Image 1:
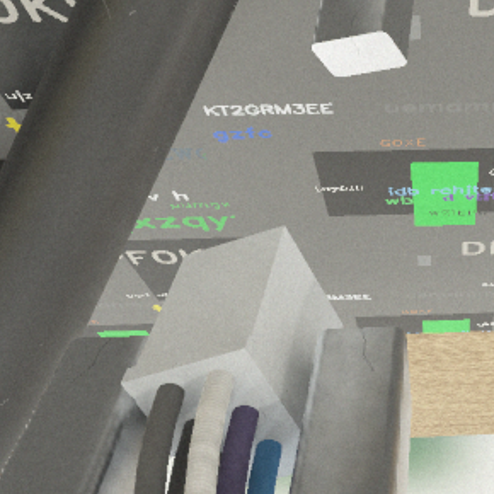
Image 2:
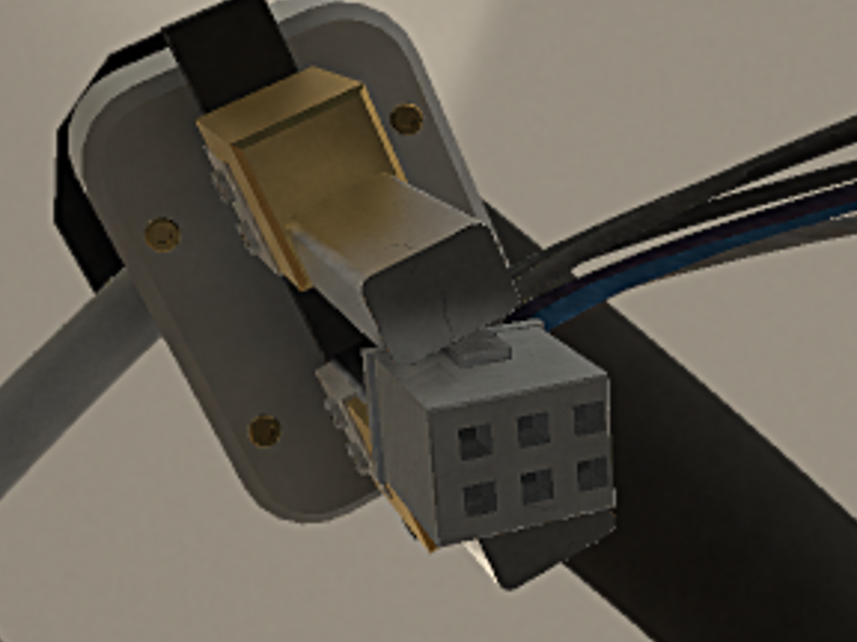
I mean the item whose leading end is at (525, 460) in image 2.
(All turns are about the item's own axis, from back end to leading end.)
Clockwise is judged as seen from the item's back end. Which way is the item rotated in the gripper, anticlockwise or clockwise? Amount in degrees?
anticlockwise, 19°

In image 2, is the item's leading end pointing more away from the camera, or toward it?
toward

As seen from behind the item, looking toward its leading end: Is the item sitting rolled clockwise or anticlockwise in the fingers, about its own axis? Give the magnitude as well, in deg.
anticlockwise, 19°

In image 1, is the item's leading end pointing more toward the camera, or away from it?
away

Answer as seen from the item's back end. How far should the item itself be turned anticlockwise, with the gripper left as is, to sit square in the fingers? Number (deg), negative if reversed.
-19
